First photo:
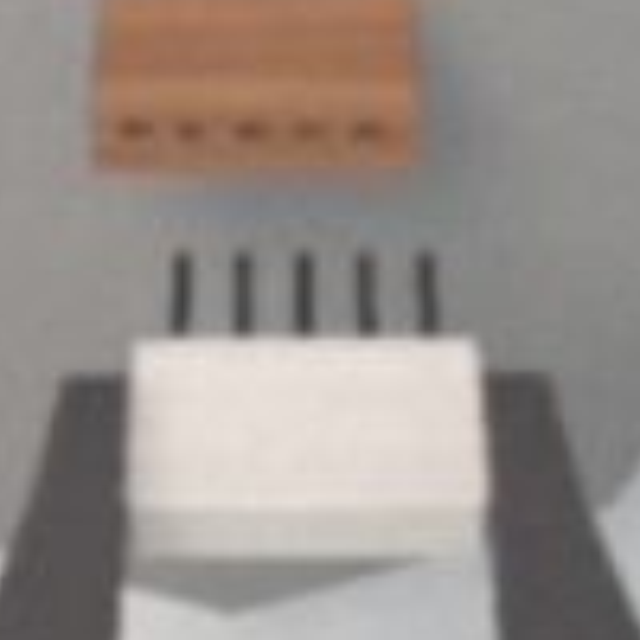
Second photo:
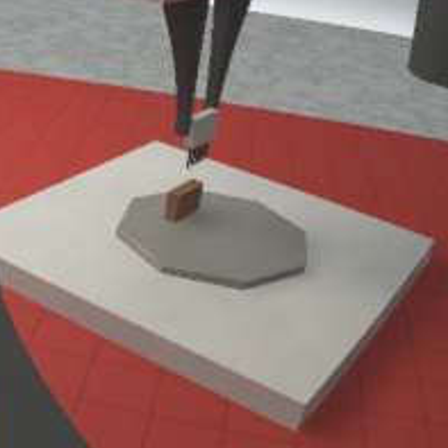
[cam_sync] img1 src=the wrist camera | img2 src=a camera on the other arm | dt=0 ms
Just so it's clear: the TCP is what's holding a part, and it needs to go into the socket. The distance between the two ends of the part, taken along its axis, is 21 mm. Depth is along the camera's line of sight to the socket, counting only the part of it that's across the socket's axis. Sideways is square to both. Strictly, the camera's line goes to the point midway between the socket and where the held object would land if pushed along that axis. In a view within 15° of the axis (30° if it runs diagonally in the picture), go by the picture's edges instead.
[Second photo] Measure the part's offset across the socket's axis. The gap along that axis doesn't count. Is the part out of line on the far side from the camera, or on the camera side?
On the far side from the camera, 2.1 mm.
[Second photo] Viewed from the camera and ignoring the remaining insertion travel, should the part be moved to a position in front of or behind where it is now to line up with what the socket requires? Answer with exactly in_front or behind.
in_front
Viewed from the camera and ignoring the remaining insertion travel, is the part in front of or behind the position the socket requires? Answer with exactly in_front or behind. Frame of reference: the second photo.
behind
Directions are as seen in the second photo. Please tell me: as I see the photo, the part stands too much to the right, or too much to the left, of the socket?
Too much to the right
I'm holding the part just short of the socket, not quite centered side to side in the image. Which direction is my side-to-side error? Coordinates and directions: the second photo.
Rightward.
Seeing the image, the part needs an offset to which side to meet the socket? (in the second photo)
The left
